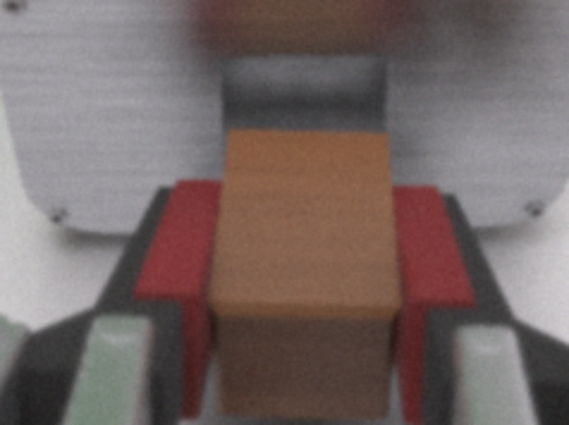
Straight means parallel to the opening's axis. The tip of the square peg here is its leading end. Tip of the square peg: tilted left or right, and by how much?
Right by 3°
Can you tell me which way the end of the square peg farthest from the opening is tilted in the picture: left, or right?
Left
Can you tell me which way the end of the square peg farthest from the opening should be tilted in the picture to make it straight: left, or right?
Right
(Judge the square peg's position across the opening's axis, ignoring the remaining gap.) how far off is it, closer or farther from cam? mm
farther, 4.0 mm
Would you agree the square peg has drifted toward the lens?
No
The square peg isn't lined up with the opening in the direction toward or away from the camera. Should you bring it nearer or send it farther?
Nearer
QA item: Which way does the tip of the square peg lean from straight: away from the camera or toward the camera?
The tip leans 2° away from the camera.
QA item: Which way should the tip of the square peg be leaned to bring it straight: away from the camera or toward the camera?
The tip should be leaned 2° toward the camera.
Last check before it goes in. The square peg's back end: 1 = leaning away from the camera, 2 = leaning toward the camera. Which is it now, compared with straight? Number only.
2
